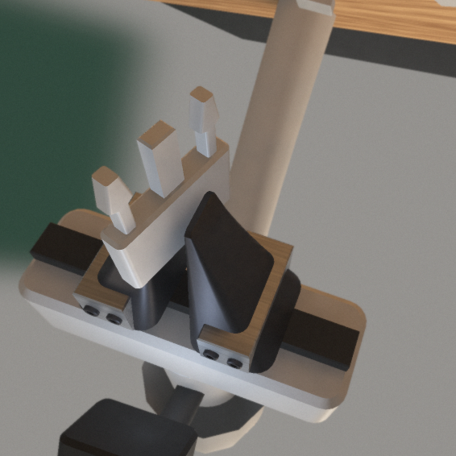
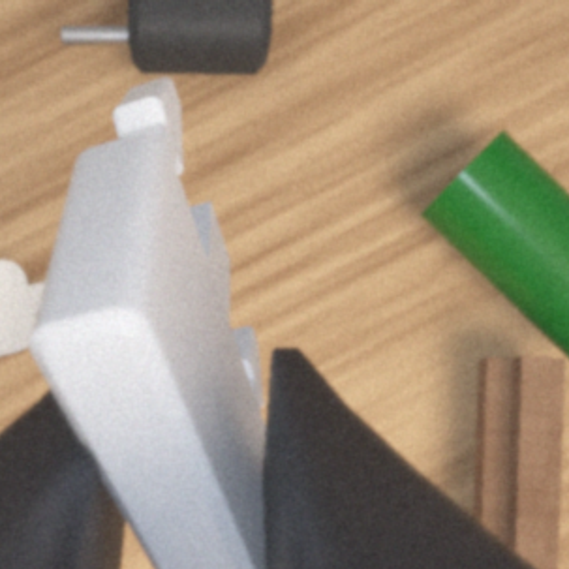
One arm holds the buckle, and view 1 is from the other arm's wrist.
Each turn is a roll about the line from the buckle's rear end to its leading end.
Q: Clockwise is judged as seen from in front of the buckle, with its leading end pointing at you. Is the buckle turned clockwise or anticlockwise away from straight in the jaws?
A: Clockwise

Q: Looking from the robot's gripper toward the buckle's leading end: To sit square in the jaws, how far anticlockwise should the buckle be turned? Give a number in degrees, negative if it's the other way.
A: -17

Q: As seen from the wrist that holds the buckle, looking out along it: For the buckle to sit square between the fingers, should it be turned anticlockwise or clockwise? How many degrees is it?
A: 17° clockwise

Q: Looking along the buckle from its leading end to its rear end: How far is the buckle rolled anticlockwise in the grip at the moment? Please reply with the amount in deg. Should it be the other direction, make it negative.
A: -17
